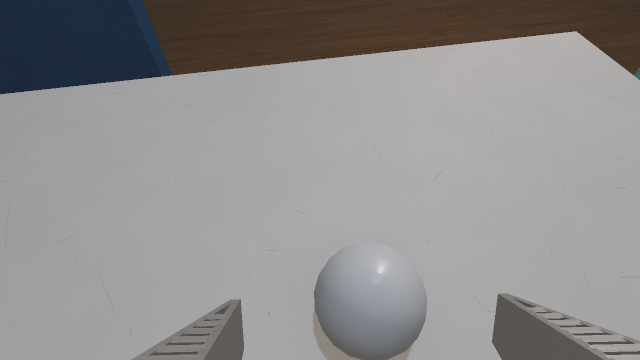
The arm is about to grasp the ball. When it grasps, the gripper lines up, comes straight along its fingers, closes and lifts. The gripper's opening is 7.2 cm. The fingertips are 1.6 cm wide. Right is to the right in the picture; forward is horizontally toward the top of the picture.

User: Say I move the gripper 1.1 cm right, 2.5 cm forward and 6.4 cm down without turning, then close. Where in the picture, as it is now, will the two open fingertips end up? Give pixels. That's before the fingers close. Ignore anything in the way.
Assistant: (297, 301) and (444, 298)

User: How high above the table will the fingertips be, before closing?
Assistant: 3.8 cm

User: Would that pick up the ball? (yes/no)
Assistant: yes

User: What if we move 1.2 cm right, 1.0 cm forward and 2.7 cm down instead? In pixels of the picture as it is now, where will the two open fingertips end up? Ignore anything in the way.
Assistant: (292, 314) and (486, 310)
